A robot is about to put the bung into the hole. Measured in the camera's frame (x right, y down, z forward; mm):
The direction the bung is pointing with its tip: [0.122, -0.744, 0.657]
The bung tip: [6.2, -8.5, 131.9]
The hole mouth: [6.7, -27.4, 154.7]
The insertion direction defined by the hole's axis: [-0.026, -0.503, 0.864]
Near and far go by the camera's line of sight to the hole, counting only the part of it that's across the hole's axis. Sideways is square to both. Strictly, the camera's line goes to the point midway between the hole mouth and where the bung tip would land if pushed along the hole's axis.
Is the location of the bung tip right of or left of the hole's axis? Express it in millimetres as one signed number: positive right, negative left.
-2
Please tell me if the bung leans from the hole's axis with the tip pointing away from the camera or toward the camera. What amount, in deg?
Toward, 17°
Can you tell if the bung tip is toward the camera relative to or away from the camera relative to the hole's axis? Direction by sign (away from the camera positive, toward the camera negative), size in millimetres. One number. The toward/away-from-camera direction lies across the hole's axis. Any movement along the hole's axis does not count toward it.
5
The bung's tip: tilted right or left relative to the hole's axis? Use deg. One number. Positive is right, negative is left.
11
